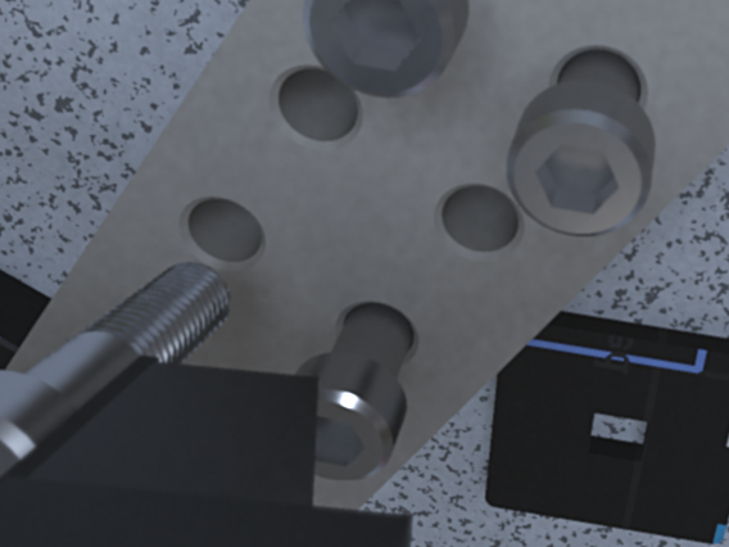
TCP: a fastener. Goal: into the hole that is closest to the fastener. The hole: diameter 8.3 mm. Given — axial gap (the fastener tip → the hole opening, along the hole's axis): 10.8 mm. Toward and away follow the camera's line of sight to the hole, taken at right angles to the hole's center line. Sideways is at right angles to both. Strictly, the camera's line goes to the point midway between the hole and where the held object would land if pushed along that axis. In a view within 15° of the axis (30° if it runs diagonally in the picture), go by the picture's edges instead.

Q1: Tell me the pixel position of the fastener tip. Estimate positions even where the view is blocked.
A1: (193, 298)
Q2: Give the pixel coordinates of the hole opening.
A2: (222, 234)
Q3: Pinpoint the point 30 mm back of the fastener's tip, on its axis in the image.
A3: (43, 423)
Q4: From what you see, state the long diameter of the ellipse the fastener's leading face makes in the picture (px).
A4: 77 px
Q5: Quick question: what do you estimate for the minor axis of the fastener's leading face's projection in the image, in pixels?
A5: 70 px
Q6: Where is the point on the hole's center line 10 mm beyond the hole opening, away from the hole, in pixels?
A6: (183, 288)
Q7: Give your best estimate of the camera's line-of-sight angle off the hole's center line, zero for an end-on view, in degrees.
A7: 41.0°
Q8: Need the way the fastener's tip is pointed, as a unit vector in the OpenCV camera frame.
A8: [0.02, -0.20, 0.98]
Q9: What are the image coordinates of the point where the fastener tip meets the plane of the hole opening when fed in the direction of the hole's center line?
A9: (234, 239)
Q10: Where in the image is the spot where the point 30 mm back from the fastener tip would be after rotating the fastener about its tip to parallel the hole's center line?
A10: (33, 527)
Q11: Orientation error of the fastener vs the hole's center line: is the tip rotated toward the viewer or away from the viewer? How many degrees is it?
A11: Away, 17.7°
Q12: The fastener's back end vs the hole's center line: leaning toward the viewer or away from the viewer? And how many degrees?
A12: Toward, 17.7°
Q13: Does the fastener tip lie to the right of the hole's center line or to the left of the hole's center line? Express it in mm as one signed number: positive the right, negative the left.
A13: +1
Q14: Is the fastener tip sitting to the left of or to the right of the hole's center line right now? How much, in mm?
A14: Right, 1 mm
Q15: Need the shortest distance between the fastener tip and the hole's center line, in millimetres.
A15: 1 mm
